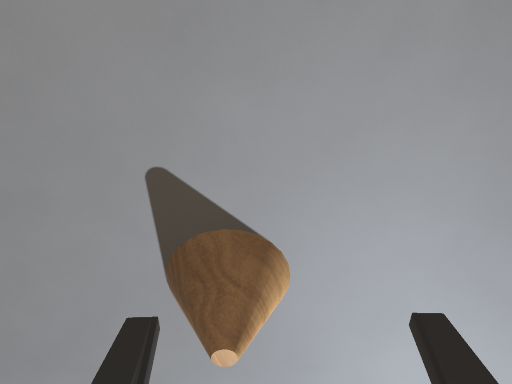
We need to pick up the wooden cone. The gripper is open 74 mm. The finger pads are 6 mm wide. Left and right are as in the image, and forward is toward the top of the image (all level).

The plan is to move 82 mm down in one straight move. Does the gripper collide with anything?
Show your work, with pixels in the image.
Path of the gripper's tip: (285, 320) to (271, 177)
Height above the table: 76 mm to -6 mm
After 77 mm, a finger hits the table at (186, 179).
Answer: Yes.

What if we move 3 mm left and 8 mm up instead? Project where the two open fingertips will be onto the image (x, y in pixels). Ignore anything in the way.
(142, 345) and (407, 341)

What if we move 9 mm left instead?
(127, 322) and (378, 318)

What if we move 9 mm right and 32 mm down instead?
(199, 249) and (406, 247)
